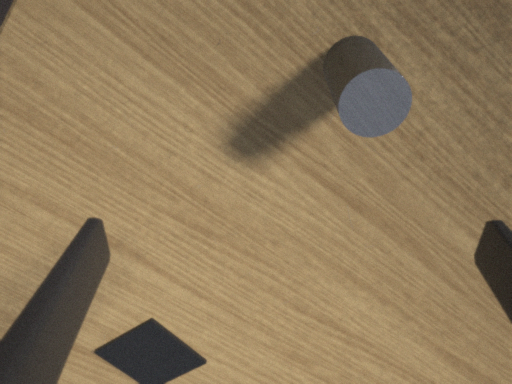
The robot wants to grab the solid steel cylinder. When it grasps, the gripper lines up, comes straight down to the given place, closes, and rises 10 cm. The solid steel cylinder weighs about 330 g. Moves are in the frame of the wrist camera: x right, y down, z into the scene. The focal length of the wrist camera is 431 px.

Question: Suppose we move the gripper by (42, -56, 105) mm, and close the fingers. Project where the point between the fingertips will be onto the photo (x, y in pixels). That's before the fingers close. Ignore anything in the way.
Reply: (359, 101)

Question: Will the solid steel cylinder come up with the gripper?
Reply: Yes.
